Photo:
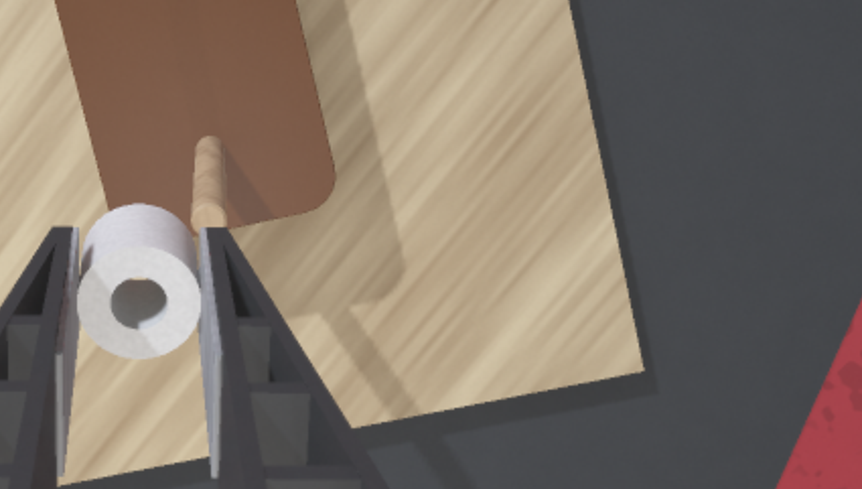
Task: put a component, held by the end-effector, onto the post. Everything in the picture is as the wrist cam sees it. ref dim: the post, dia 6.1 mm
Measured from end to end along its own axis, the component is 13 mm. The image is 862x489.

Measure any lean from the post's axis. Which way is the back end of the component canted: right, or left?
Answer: It's canted right.
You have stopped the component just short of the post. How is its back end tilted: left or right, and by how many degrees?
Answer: Right, 4°
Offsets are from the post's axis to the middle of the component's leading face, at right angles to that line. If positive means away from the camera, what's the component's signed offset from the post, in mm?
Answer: -4.8 mm
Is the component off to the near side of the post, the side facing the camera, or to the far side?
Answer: near
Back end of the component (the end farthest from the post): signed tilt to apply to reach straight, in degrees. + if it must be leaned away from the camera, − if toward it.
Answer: -6°
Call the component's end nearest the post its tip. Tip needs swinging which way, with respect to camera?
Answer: Away from the camera.
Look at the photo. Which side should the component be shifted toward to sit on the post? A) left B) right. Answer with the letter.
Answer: B
